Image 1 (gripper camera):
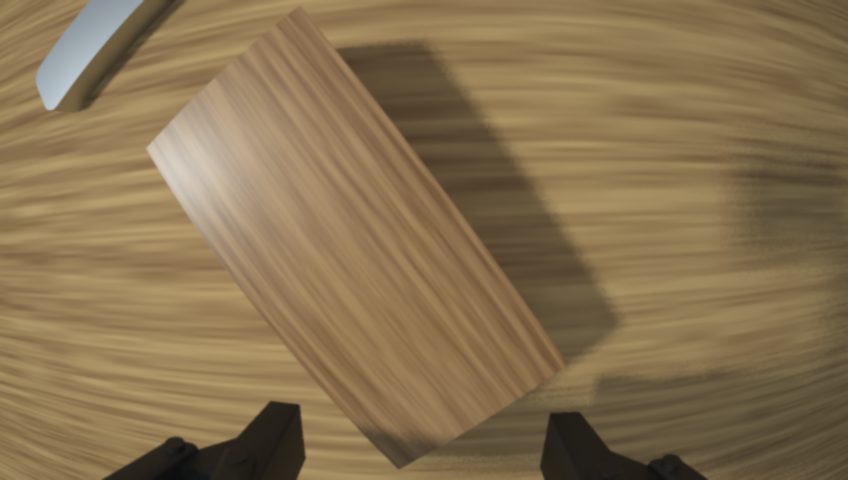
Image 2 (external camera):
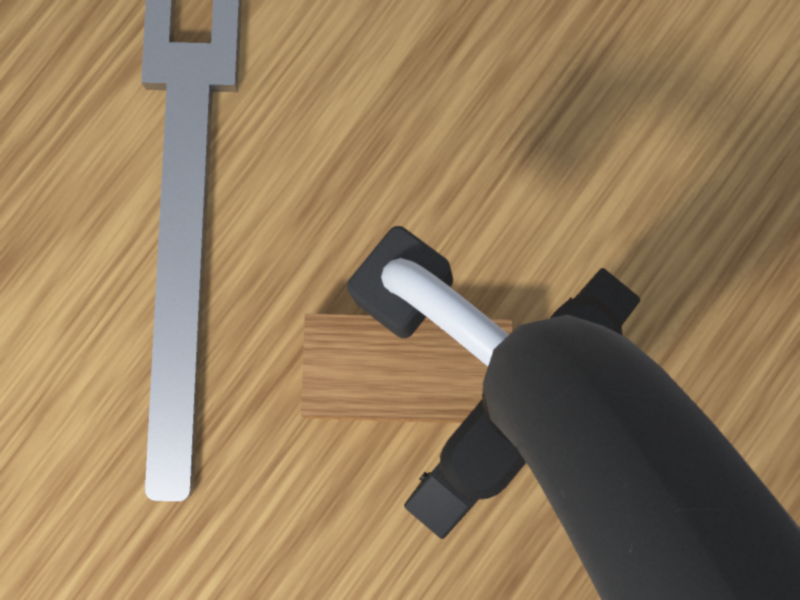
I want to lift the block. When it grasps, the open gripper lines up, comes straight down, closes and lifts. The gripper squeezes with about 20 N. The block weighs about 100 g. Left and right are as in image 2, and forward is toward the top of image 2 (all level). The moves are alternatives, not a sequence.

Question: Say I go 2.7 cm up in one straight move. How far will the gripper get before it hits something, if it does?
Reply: All the way

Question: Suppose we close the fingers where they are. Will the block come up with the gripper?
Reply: No.

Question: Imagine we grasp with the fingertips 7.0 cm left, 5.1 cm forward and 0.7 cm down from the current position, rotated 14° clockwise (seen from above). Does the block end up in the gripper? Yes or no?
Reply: No

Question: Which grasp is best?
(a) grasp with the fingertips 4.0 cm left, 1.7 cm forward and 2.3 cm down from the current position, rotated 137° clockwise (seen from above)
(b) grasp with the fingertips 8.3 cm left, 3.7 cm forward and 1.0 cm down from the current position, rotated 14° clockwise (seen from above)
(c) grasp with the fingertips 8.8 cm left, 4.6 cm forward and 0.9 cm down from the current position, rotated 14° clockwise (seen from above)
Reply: (a)

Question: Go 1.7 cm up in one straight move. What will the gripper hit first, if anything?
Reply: Nothing

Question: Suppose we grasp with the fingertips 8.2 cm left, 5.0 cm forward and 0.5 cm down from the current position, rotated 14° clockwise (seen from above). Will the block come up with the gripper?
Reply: No

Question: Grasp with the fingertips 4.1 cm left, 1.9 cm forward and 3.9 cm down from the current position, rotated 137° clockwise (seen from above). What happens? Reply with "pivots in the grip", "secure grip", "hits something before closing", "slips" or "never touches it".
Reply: hits something before closing

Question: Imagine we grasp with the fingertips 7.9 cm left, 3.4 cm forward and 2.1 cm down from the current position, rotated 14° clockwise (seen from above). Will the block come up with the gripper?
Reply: No

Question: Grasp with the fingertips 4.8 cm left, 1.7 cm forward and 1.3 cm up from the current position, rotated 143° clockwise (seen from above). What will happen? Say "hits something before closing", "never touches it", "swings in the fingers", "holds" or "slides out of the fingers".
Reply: never touches it
